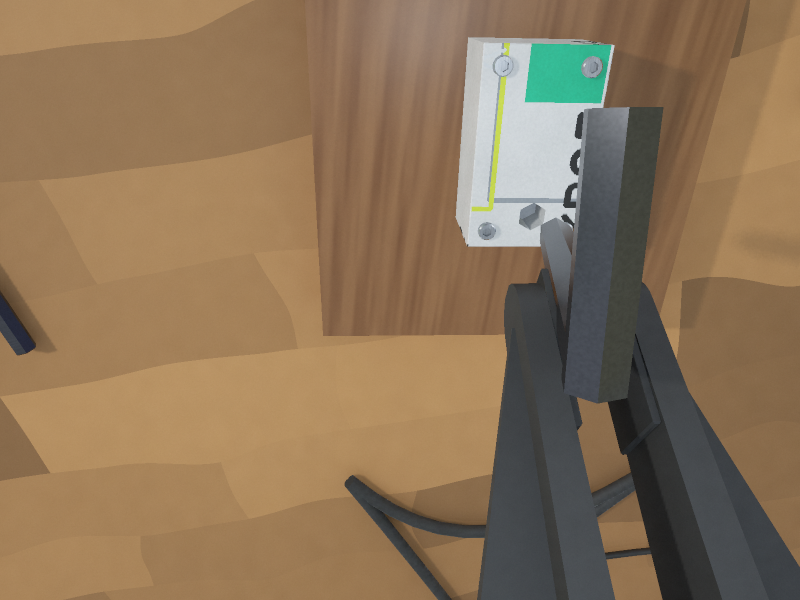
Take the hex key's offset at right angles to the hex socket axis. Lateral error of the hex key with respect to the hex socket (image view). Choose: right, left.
Left

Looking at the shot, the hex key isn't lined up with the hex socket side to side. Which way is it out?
Left

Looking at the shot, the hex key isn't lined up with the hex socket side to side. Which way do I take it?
Right

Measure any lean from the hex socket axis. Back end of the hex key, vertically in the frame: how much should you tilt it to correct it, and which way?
10°, down

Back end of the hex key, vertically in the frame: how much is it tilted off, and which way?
10°, up

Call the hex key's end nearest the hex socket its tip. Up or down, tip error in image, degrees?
Down 10°

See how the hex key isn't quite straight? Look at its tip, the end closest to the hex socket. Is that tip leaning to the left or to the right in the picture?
Right

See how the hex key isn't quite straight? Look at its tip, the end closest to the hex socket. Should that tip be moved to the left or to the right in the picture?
Left

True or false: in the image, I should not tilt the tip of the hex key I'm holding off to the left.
False

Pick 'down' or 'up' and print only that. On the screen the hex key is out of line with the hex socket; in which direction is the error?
up
